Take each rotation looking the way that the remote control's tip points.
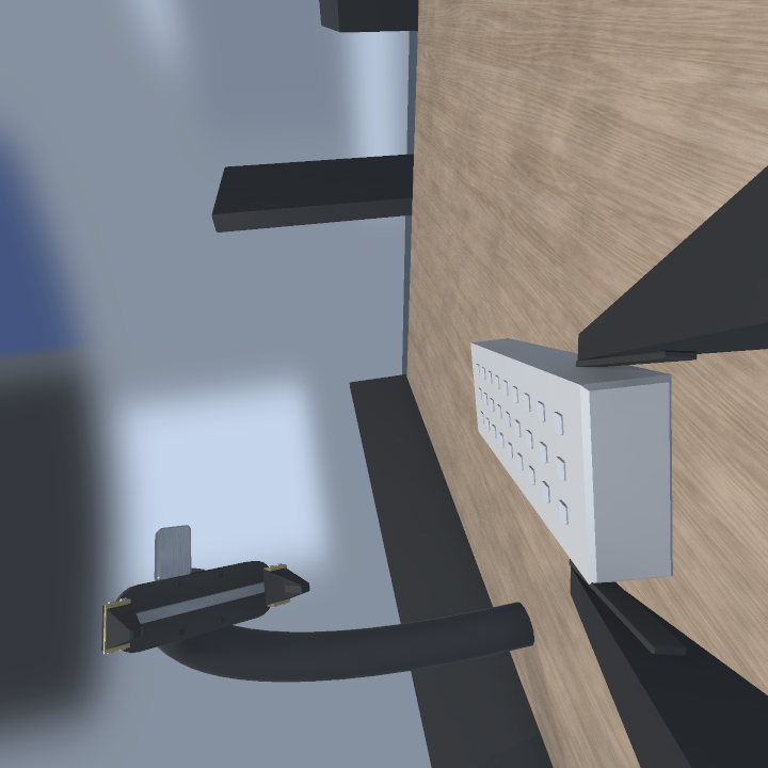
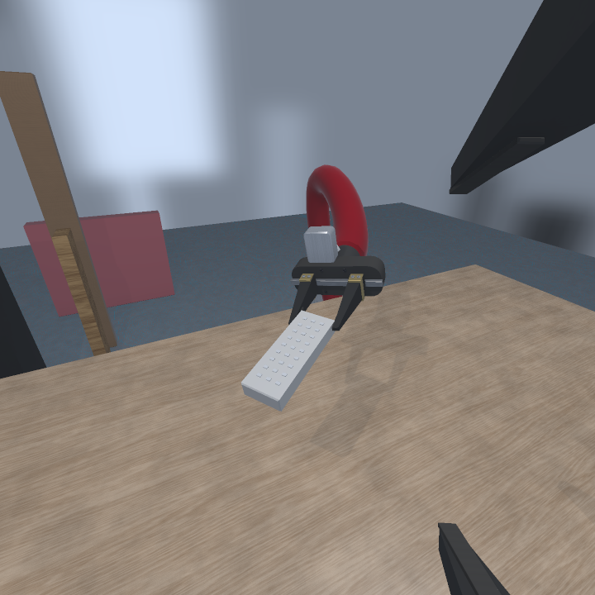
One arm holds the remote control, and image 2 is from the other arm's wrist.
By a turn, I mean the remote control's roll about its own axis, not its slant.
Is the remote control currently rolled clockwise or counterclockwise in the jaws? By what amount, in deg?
9° counterclockwise

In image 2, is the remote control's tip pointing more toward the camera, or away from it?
Toward
